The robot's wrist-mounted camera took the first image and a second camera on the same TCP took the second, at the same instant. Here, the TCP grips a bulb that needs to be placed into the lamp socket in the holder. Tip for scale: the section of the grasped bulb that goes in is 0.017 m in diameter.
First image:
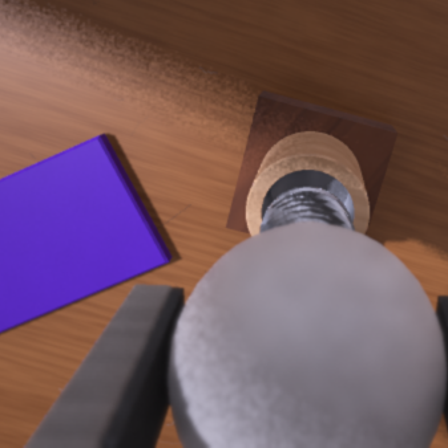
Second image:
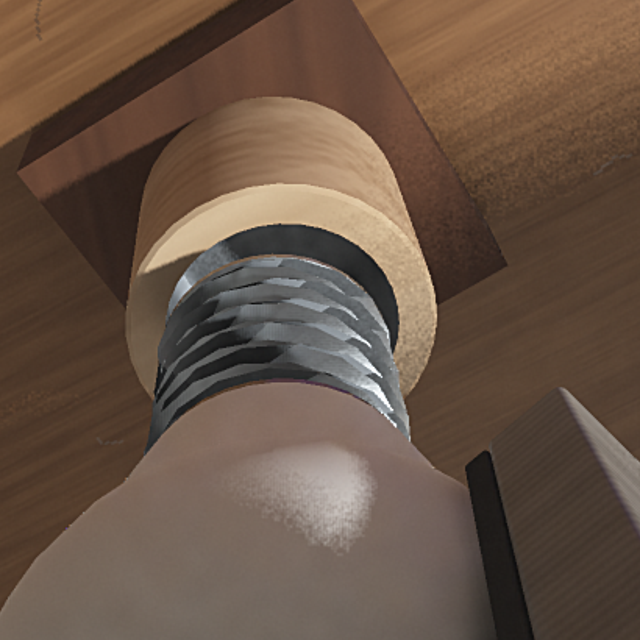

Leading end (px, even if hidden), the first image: (307, 228)
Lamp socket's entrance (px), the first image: (307, 214)
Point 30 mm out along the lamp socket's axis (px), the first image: (301, 299)
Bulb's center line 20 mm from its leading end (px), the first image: (307, 285)
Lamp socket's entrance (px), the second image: (283, 329)
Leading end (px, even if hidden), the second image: (275, 351)
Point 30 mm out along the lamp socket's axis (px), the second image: (312, 607)
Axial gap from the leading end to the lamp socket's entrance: 4.4 mm
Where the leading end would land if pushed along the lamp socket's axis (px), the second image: (273, 321)
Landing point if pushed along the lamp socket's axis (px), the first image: (307, 219)

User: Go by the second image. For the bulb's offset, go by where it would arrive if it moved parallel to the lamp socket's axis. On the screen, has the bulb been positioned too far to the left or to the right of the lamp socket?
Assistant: It has been positioned too far to the left.

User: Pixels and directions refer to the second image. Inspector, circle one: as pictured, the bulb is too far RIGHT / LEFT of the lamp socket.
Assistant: Left

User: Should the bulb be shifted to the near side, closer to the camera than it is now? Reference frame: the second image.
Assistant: No

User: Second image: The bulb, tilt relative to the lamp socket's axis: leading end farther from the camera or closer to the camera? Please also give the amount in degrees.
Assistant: 1° closer

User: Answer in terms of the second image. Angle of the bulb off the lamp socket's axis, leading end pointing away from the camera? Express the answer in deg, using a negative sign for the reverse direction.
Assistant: -1

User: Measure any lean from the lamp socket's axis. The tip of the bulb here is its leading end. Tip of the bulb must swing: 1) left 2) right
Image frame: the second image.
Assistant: 1
